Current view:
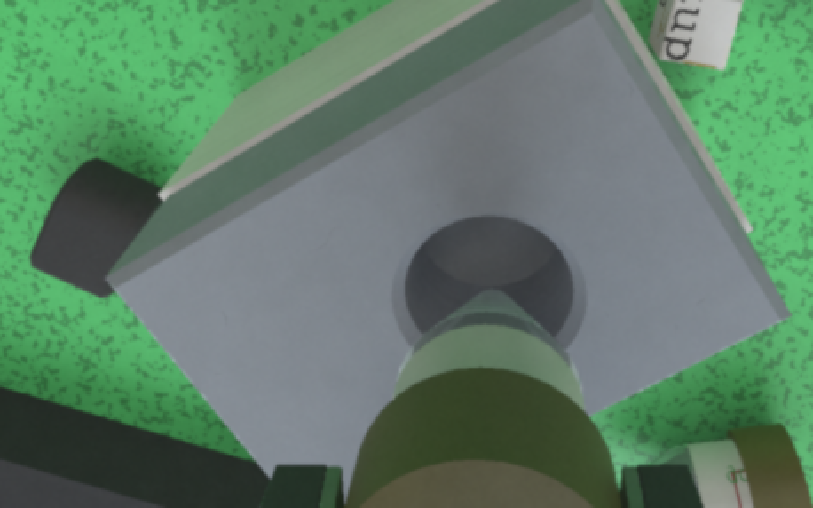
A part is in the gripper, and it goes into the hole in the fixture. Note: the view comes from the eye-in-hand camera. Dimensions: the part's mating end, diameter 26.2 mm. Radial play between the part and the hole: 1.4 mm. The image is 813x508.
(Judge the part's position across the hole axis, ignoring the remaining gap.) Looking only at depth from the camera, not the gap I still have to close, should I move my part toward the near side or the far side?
Toward the near side.
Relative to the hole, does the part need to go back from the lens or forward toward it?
Forward toward the lens, 1.2 mm.
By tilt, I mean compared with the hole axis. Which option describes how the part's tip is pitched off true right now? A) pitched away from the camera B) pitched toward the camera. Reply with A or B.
A
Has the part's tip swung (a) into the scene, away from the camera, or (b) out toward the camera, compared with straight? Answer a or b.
a
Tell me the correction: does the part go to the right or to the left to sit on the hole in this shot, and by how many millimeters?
To the left, 0.6 millimeters
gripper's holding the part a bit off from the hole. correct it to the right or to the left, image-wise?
to the left
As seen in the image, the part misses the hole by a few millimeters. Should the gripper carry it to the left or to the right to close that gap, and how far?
To the left, 0.6 mm
